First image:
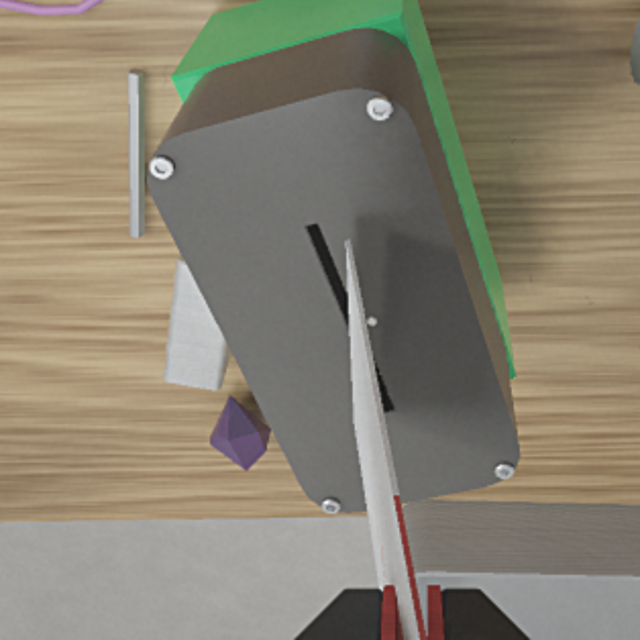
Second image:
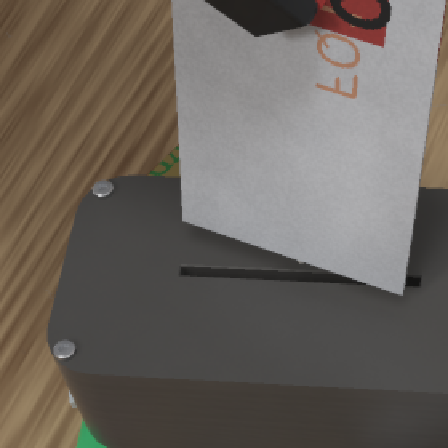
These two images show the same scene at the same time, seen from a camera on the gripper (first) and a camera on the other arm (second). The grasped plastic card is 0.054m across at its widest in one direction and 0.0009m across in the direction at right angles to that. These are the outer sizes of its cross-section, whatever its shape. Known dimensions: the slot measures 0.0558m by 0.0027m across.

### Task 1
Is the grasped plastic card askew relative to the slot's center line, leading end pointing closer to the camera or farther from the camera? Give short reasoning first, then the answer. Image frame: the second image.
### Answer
If it were straight, the grasped plastic card would be seen about 38° from end-on
It's seen about 46° from end-on
Its tail end leans 46 - 38 = 8° farther from the camera, so its leading end points closer to the camera
Answer: closer

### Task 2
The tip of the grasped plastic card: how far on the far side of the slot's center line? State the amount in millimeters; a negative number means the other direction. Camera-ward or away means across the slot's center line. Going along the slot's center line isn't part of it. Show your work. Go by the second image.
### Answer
The second image: leading end at (291,257), slot at (299,275)
The first image: leading end at (352,337), slot at (353,325)
Let g be the gap along the axis, d the offset away from the second image's camera, and s the offset to the right in the second image
s ≈ -1.1 mm
In the second image it looks 4.3 mm out along the axis: 0.61 g + 0.8 d = 4.3
In the first image it looks 2.7 mm out along the axis: 0.64 g - 0.46 d + 0.62 s = 2.7
Solving: g = 5.9 mm, d = 0.9 mm
Answer: 0.9

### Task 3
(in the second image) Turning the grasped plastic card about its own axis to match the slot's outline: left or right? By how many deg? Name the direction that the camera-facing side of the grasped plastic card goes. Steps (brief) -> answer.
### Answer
Across its leading end, its midline runs from (189,222) to (397,293)
Matched to the slot, that would run from (179,243) to (404,270)
So it's rolled about 16° left
Answer: right, 16 deg
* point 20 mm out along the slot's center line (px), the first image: (346,387)
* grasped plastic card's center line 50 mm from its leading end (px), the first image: (386,542)
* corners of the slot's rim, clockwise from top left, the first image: (305,227), (317,223), (394,410), (384,413)
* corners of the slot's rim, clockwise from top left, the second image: (181,265), (420,276), (419,286), (179,274)
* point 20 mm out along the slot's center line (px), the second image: (291,219)
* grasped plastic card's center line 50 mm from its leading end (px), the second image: (300,69)
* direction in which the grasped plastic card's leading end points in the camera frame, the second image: [-0.09, 0.59, 0.81]
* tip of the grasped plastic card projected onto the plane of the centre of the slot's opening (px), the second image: (294,273)
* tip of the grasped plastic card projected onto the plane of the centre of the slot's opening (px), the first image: (353,320)
